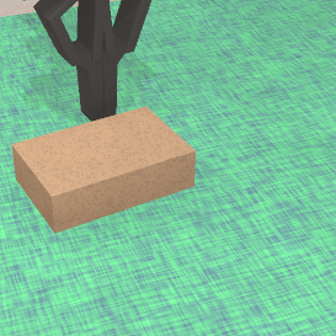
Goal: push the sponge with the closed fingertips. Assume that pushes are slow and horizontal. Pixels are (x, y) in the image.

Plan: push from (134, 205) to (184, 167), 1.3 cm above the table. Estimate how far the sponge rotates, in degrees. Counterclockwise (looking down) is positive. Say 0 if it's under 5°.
14
